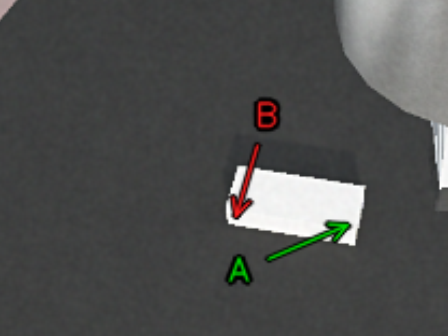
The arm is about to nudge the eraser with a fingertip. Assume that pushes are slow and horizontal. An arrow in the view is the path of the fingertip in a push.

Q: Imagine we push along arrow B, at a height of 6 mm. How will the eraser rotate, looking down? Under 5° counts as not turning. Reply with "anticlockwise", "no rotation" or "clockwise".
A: anticlockwise
